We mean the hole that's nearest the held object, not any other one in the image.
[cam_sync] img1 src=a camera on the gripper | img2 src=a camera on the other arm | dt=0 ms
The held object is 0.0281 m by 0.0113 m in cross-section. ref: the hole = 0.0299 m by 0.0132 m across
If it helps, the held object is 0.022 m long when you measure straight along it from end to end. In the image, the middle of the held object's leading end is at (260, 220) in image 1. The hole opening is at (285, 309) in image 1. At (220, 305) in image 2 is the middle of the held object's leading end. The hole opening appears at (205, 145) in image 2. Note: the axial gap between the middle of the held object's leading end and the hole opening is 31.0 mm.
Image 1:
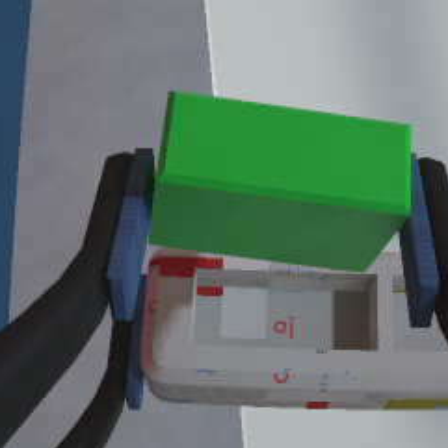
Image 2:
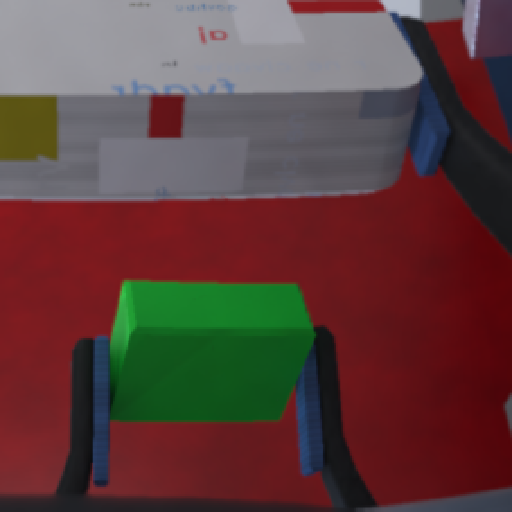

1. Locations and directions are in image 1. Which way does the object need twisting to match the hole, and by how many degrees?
Counterclockwise, 3°
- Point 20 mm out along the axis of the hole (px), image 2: (193, 260)
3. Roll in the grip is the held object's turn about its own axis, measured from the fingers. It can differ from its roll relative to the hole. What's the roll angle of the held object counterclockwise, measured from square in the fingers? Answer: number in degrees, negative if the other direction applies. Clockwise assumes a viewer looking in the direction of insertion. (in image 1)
-3
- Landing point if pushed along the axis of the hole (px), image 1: (253, 298)
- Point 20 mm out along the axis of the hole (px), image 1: (294, 264)
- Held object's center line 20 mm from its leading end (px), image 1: (286, 156)
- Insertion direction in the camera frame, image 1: [0.06, 0.52, 0.85]
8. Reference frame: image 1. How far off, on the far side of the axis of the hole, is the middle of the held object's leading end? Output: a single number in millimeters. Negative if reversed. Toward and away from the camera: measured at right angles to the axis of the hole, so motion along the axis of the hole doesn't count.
1.1
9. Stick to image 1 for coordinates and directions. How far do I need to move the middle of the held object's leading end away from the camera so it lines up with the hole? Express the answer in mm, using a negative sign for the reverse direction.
-1.1
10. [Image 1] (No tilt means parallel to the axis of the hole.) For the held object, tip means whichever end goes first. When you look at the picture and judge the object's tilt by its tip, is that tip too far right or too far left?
The tip is too far left.
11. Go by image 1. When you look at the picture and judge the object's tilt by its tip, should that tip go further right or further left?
The tip should go further right.
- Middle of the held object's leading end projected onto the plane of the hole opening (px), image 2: (244, 136)
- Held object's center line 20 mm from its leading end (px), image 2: (192, 391)
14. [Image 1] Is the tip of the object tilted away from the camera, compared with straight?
Yes
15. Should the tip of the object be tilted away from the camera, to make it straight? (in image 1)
No
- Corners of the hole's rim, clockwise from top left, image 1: (195, 267), (377, 274), (378, 350), (189, 344)
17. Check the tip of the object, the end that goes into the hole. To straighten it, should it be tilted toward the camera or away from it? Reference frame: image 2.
Toward the camera
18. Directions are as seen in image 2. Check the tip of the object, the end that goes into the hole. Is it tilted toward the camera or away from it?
Away from it
